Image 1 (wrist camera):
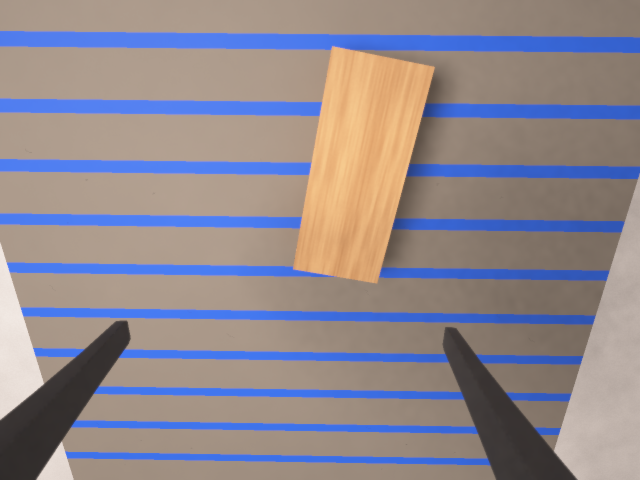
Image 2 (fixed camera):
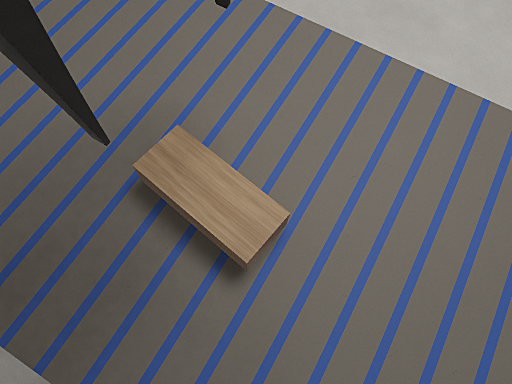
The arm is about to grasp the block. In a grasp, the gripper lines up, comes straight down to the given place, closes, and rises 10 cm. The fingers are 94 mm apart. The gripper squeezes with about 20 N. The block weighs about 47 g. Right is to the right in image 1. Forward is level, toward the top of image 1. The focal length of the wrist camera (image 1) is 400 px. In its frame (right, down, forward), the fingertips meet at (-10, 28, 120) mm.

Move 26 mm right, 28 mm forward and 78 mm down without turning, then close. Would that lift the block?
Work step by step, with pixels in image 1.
Open fingertips: (253, 178) and (461, 182)
Their height above the table: 5 mm
Way in: clear.
The fingers overlap it by 17 mm from their tips.
Width at the pads: 39 mm
Once gripped, the pads press on it about 10° from head-on.
Weight: about 47 g
Center of mass: (355, 171), 5 mm horizontally from the middle of where it's gripped
The pads can hold that.
Answer: Yes
